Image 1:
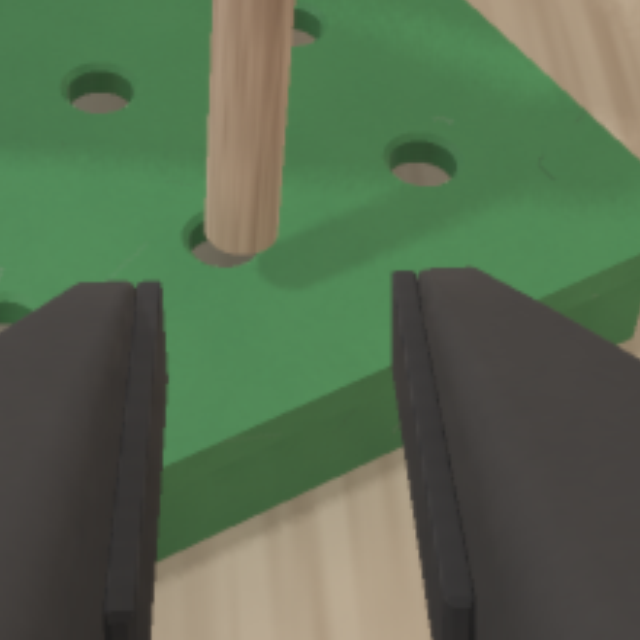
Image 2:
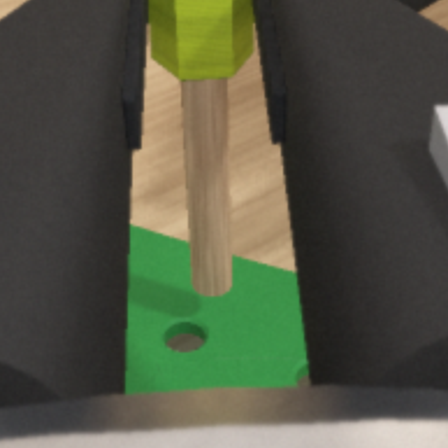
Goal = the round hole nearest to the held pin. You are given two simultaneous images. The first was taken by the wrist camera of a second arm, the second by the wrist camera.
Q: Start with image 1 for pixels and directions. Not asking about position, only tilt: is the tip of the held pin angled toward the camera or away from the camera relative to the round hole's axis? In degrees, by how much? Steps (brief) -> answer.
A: Tip at x=241, y=229
20 mm back along its center line: x=252, y=33
If it were straight, that would be at x=252, y=33
The difference has a component of 0.0 px toward the camera
At about 8.47 px/mm, that's 0.0 / 8.47 = 0.0 mm
Its top leans asin(0.0 / 20) = 0° that way
=> 0°

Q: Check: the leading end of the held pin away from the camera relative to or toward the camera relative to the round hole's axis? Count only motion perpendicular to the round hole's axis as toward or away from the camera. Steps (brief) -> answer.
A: Image 1: tip at x=241, y=229, round hole at x=224, y=236
Image 2: tip at x=212, y=282, round hole at x=184, y=334
Let g be the gap along the axis, d the offset away from image 1's camera, and s the offset to the right in image 1
s ≈ 1.4 mm
In image 1 it looks 0.7 mm out along the axis: 0.72 g + 0.7 d = 0.7
In image 2 it looks 7.4 mm out along the axis: 0.67 g - 0.34 d + 0.66 s = 7.4
Solving: g = 6.7 mm, d = -5.9 mm
=> toward
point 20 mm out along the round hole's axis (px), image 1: x=233, y=53
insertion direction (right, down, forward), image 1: [-0.07, 0.73, 0.68]
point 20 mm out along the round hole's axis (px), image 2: x=176, y=235
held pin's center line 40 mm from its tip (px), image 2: x=202, y=45
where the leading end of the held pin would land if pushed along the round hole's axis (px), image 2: x=213, y=313
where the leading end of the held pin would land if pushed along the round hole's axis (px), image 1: x=238, y=287
